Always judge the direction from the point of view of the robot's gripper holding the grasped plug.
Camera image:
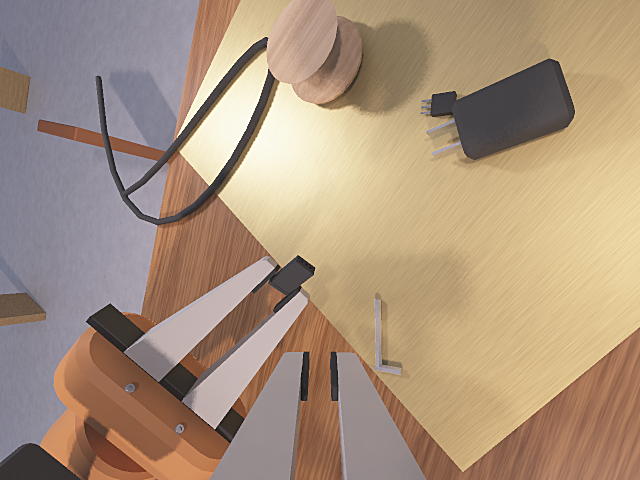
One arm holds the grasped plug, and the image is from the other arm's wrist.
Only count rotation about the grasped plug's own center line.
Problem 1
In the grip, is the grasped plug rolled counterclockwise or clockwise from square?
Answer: Clockwise
